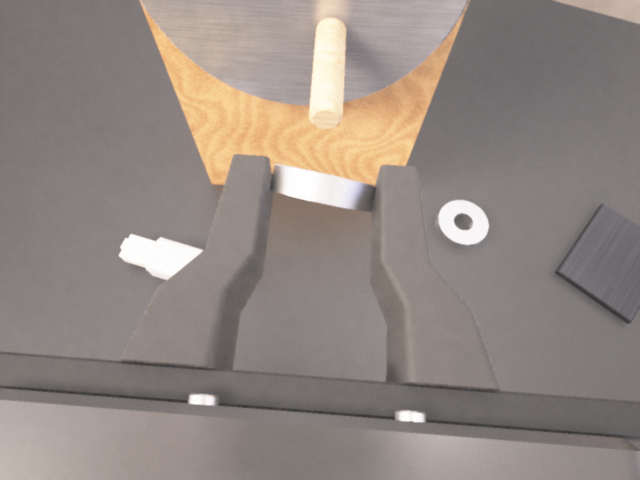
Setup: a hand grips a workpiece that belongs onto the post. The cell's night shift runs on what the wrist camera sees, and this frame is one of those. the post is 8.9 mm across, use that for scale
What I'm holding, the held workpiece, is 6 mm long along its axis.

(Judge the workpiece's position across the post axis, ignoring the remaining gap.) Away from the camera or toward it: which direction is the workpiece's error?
Toward the camera.

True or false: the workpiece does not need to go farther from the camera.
False

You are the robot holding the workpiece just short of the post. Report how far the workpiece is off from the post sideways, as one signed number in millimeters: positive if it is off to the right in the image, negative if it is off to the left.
+0.9 mm

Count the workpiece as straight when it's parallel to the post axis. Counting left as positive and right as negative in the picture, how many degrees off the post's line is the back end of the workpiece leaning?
9°

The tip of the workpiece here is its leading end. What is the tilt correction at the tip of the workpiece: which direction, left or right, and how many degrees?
Left, 9°

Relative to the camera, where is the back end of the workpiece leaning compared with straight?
Away from the camera
